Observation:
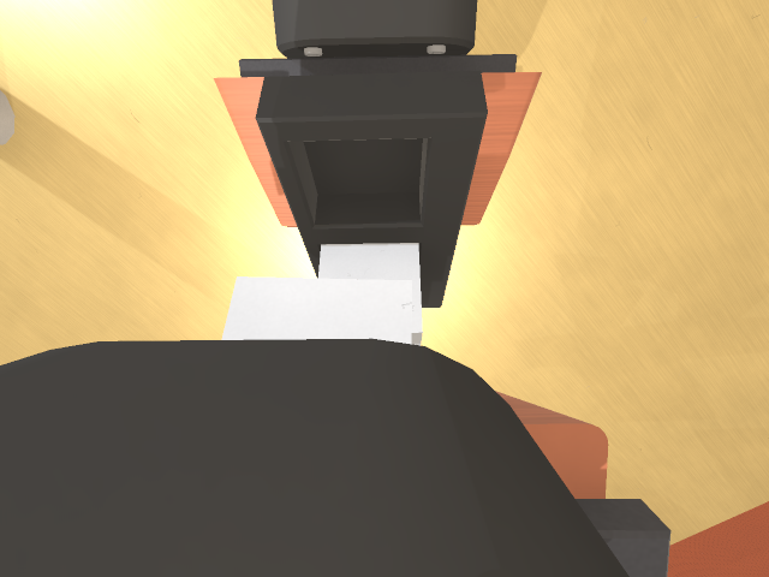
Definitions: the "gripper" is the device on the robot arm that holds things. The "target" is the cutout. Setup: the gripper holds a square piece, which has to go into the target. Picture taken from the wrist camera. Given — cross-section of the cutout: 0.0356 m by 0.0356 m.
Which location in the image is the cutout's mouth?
[363, 190]
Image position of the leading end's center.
[336, 313]
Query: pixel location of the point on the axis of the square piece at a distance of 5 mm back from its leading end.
[333, 333]
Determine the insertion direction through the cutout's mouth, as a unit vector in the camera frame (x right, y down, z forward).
[0.00, -0.89, 0.45]
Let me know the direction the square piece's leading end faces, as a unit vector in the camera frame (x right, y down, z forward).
[0.04, -0.89, 0.45]
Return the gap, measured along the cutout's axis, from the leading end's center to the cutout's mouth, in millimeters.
40.8
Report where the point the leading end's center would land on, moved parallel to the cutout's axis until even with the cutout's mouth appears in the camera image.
[344, 182]
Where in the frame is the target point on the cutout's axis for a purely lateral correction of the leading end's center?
[358, 318]
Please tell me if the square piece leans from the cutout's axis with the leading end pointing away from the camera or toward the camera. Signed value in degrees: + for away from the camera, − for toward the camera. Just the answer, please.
0
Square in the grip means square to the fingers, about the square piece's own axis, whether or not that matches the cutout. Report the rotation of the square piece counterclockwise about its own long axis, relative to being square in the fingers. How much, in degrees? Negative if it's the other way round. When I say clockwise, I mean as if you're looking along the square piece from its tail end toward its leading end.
0
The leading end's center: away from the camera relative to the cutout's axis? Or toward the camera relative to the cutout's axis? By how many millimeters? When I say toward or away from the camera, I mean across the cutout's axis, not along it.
2.8 mm toward
